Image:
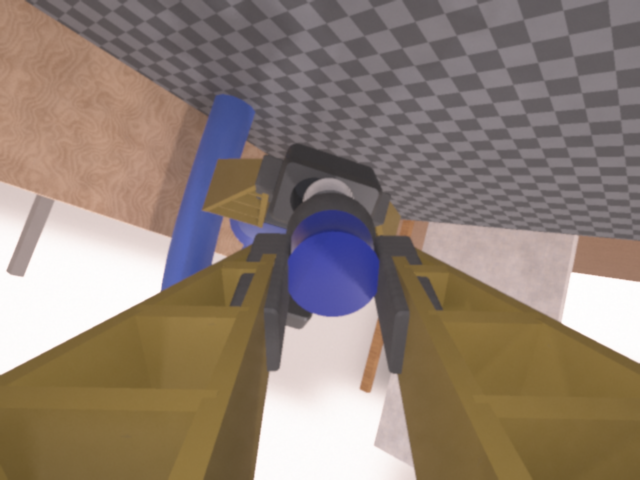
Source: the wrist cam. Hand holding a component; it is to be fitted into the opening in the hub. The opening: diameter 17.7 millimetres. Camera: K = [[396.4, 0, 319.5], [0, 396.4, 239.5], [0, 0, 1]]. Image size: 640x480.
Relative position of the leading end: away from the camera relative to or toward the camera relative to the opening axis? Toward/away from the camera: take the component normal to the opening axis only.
toward

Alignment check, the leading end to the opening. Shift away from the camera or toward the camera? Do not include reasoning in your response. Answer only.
away

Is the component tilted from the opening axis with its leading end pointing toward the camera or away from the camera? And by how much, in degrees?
away, 2°

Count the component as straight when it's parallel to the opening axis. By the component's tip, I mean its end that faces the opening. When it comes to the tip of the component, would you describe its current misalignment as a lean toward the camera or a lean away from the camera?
Away

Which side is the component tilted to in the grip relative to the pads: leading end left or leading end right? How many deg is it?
0°

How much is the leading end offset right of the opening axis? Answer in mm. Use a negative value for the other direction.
5

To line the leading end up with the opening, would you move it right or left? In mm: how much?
left, 5 mm
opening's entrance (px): [313, 200]
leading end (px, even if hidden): [328, 202]
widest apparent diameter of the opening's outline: 47 px
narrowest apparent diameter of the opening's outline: 45 px
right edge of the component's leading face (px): [352, 203]
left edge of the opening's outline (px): [290, 200]
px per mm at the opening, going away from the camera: 2.6
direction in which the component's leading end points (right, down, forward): [0.00, -0.39, 0.92]
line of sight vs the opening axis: 19°
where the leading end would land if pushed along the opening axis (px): [328, 190]
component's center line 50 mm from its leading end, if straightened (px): [331, 278]
